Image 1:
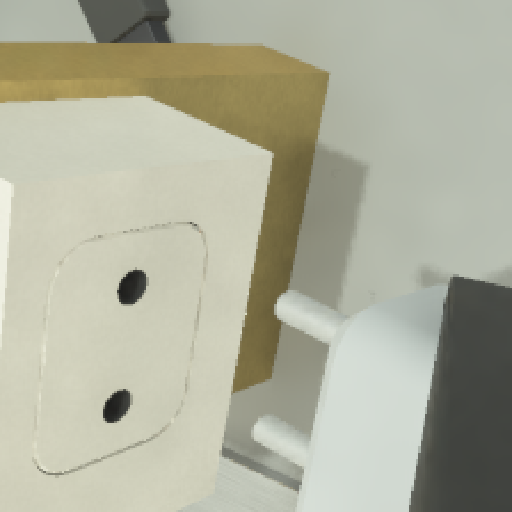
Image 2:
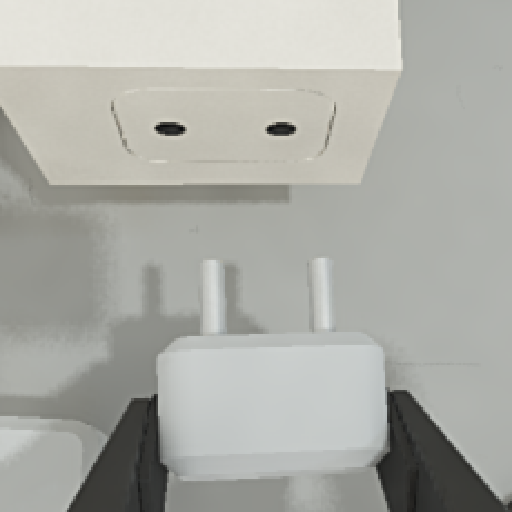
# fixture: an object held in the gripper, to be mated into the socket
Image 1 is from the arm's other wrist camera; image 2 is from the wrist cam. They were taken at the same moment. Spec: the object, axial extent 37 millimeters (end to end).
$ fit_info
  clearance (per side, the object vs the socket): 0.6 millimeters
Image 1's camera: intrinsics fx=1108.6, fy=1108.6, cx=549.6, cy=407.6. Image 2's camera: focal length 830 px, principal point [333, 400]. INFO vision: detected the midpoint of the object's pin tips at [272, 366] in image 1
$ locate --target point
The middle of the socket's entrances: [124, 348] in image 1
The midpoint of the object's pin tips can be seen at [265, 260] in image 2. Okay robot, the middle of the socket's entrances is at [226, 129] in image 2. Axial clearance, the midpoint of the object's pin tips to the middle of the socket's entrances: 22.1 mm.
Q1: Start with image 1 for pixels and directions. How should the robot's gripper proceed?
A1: Move the object 7.4 mm down in the image. Then guide it straight in.

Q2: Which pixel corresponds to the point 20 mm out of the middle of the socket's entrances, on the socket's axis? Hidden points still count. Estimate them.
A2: [232, 407]

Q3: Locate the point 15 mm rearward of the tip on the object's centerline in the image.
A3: [358, 412]

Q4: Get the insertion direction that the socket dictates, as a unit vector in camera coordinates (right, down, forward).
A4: [-0.86, -0.42, 0.30]

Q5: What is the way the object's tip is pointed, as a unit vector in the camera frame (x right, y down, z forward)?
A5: [-0.85, -0.42, 0.33]

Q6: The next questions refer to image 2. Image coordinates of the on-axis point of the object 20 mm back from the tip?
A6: [271, 373]

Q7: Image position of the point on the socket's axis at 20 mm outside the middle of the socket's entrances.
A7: [229, 242]

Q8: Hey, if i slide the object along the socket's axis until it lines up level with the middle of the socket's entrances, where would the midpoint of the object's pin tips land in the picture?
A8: [261, 139]

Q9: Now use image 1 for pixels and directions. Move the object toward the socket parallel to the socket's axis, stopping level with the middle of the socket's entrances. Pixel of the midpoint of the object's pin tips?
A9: [151, 303]

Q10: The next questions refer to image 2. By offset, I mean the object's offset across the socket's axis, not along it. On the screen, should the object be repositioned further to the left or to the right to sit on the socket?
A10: It should be repositioned further to the left.

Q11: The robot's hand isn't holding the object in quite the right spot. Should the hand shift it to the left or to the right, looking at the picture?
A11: It should shift it to the left.
